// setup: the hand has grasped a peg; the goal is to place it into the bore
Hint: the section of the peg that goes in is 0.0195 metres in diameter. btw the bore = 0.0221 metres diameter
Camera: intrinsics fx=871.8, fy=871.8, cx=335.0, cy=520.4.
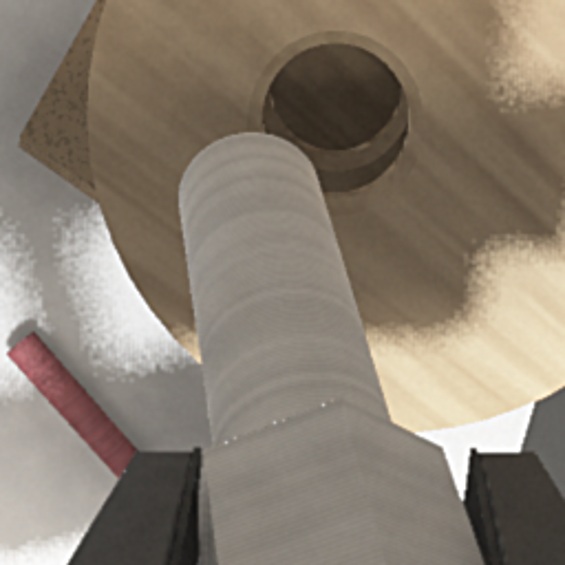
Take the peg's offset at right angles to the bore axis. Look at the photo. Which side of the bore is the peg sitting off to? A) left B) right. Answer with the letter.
A
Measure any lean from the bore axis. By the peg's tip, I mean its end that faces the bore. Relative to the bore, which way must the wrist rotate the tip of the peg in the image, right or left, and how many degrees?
Right, 12 degrees
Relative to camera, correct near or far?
Near
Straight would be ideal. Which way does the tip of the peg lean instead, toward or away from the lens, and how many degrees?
Toward the lens, 10°
